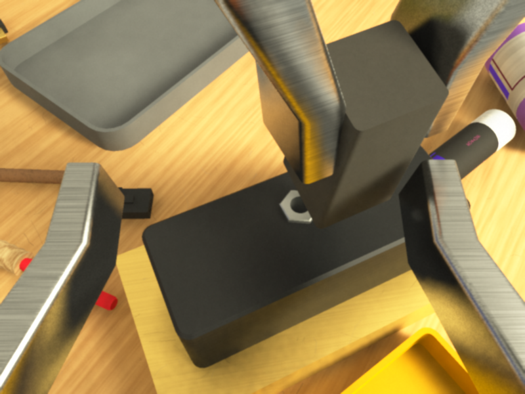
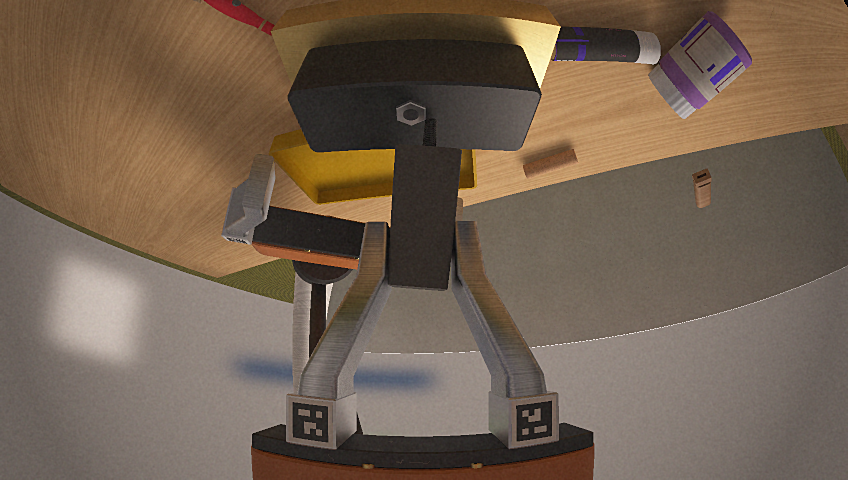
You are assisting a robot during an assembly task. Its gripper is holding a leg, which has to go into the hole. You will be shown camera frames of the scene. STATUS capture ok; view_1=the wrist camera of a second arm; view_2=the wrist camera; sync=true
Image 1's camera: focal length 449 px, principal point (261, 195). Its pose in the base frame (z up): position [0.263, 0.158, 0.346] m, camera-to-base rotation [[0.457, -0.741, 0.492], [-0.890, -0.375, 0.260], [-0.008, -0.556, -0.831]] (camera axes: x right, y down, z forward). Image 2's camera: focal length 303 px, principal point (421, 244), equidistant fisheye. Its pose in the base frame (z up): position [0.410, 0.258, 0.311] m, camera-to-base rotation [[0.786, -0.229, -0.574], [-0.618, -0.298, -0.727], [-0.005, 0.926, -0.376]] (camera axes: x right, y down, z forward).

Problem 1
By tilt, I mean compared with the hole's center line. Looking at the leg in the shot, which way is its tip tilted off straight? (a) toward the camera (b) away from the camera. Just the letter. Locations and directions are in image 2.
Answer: a
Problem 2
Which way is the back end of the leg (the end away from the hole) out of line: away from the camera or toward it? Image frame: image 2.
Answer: Away from the camera
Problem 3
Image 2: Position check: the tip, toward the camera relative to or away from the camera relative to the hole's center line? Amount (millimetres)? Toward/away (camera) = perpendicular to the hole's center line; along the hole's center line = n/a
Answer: away, 3.1 mm
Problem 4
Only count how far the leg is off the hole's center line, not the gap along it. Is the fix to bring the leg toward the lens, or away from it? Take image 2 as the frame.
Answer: Toward the lens, 3.1 mm.
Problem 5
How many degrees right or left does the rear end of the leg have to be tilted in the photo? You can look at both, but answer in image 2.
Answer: 4° right.
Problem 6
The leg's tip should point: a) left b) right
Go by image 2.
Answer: a
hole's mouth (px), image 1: (300, 204)
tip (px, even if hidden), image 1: (327, 201)
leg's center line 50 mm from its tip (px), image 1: (355, 131)
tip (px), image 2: (431, 121)
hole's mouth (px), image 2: (410, 114)
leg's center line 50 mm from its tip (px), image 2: (422, 227)
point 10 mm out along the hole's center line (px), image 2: (410, 130)
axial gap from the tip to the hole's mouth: 0.8 mm
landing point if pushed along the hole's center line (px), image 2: (431, 119)
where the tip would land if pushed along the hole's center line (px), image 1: (326, 202)
